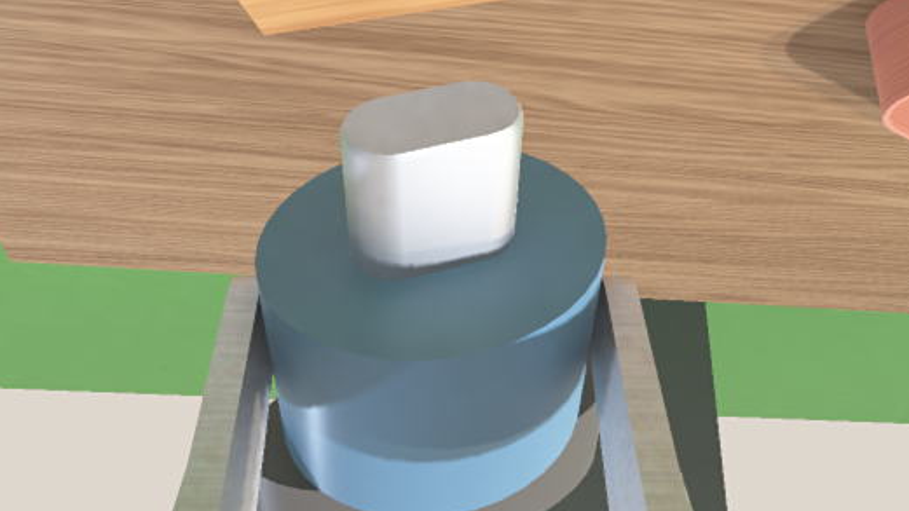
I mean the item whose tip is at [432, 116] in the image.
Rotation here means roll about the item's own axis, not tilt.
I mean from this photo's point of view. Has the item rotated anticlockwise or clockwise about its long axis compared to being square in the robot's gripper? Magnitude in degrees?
18° anticlockwise
